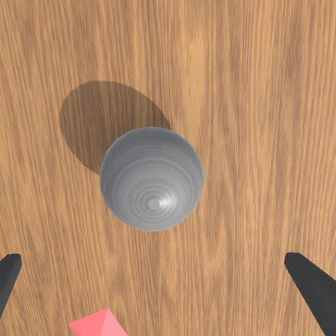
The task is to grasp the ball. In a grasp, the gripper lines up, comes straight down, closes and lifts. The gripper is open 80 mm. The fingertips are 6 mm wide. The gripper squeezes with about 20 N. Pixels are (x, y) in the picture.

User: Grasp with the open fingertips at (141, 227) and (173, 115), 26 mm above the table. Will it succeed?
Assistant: Yes
